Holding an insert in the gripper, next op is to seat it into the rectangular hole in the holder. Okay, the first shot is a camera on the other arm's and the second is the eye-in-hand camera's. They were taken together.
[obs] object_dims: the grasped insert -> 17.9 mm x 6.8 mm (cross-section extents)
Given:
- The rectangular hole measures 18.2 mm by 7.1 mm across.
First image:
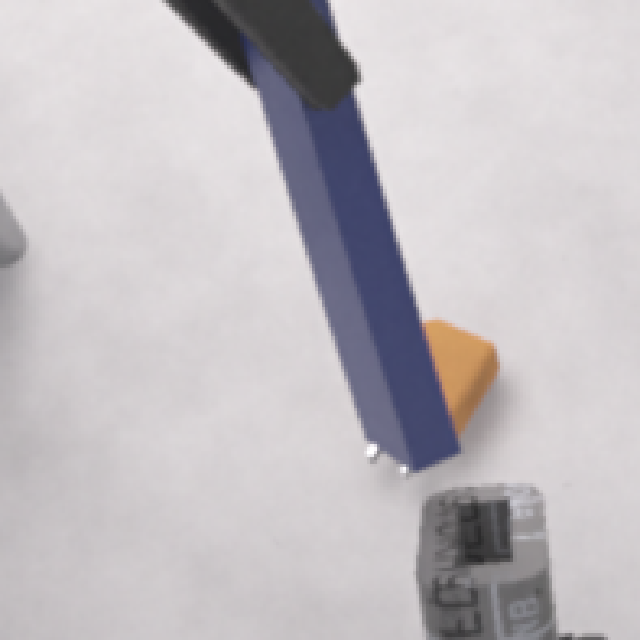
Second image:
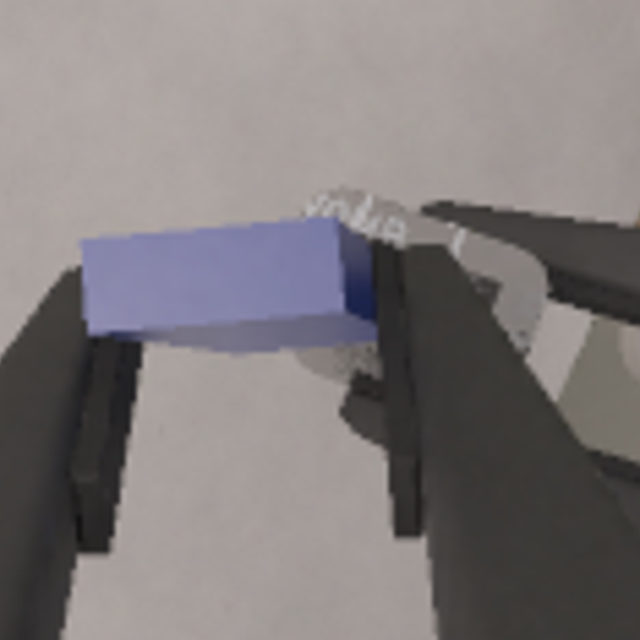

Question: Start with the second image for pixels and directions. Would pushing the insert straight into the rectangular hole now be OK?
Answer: No. Swing the insert's back end 4° right and 8° up in the image, pivoting on its tip. Turn it 26° clockwise, as seen from its back end. Shift the insert 9.8 mm right and 5.2 mm up in the image. Then slide it straight in.
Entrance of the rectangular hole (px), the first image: x=484, y=530
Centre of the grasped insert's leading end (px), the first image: x=412, y=446
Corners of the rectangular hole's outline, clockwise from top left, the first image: x=458, y=503, x=510, y=498, x=513, y=561, x=455, y=566
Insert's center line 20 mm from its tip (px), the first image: x=367, y=304
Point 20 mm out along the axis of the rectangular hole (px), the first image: x=465, y=385
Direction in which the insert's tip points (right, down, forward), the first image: [0.26, 0.94, 0.21]
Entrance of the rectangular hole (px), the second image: x=412, y=284
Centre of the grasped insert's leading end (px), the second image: x=319, y=315
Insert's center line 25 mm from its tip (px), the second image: x=293, y=306
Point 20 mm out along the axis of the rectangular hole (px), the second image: x=414, y=245
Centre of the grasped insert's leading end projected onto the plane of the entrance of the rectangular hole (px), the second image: x=322, y=331
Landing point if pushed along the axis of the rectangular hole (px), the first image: x=421, y=512
